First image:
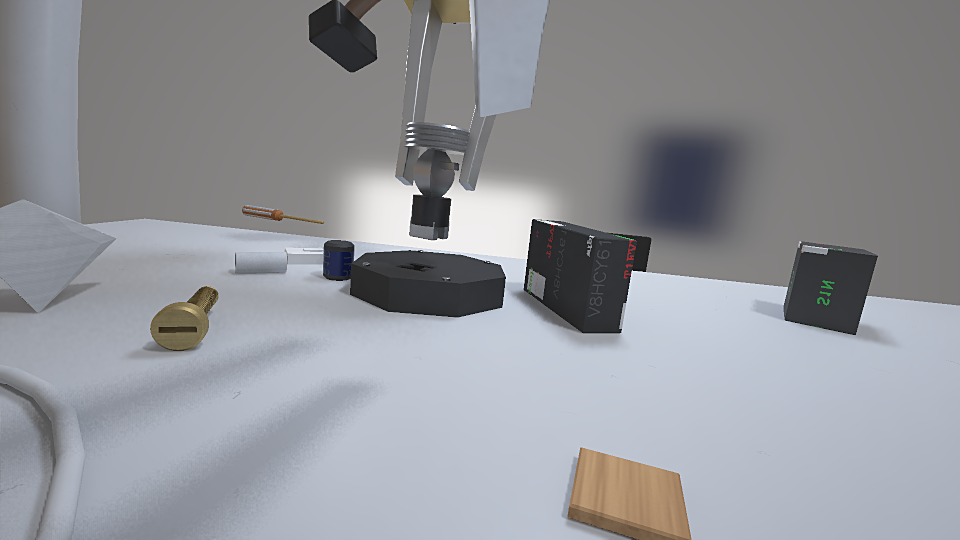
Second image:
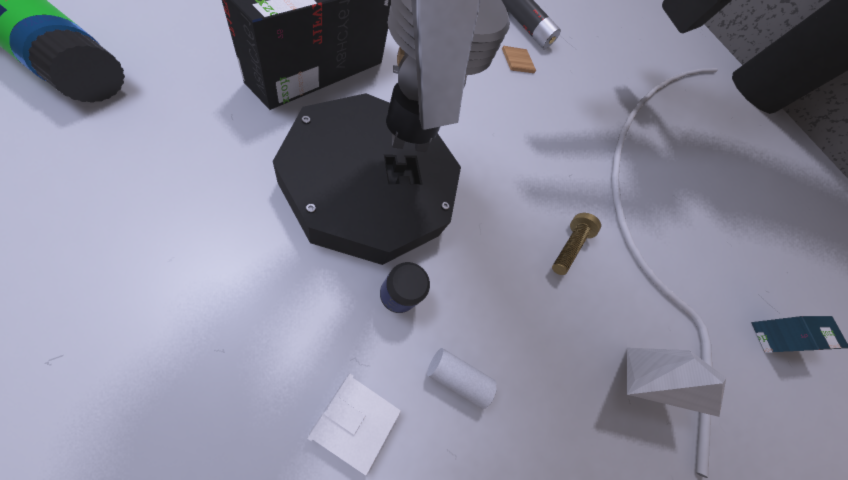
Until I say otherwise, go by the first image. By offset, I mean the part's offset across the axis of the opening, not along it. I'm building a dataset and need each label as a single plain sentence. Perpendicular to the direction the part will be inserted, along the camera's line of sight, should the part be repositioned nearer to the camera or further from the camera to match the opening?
It should be repositioned further from the camera.
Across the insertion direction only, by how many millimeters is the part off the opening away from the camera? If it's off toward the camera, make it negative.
-2 mm
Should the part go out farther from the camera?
Yes
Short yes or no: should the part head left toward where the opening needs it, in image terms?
Yes
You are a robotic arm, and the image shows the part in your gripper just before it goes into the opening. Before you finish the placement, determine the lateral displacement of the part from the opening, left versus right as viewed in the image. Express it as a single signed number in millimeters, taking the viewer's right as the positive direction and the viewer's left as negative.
+6 mm
